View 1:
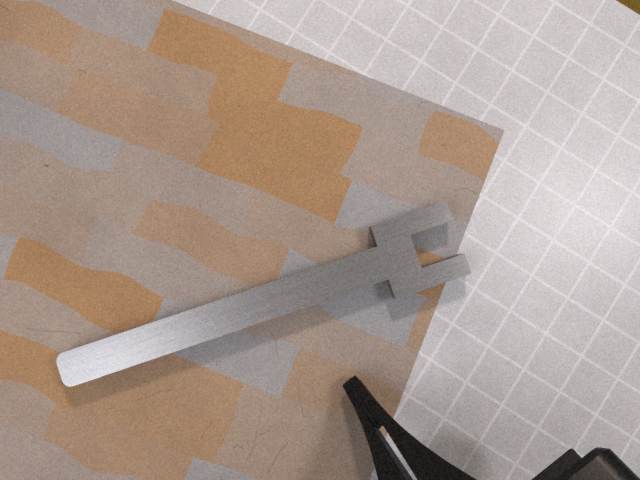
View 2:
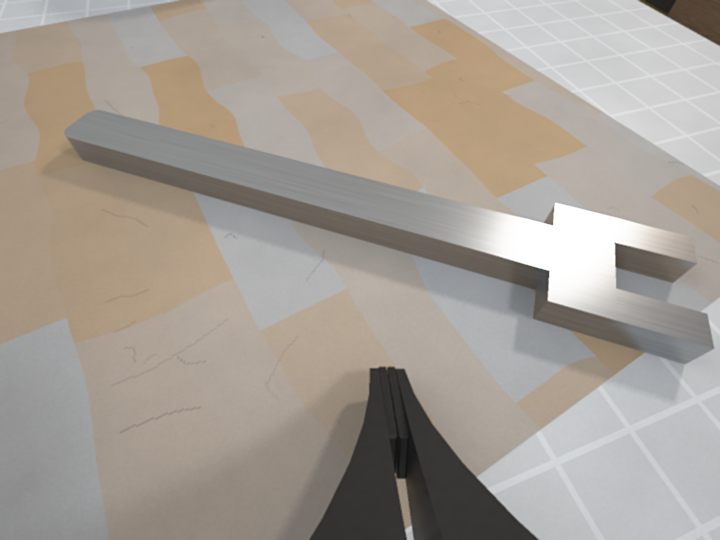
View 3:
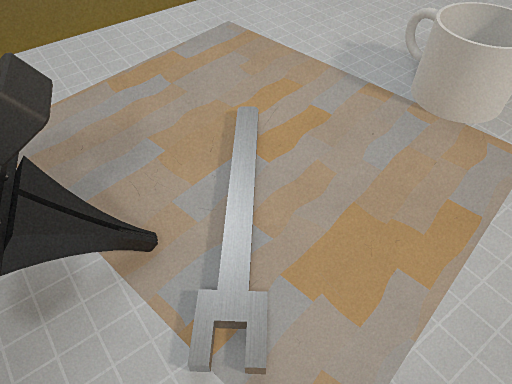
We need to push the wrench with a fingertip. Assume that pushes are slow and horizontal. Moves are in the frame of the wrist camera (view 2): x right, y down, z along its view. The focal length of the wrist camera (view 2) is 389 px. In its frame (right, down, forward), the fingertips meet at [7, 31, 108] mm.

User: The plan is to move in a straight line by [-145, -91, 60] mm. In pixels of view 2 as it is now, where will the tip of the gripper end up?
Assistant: [38, 131]

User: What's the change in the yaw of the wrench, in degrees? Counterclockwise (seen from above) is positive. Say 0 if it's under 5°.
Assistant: 0
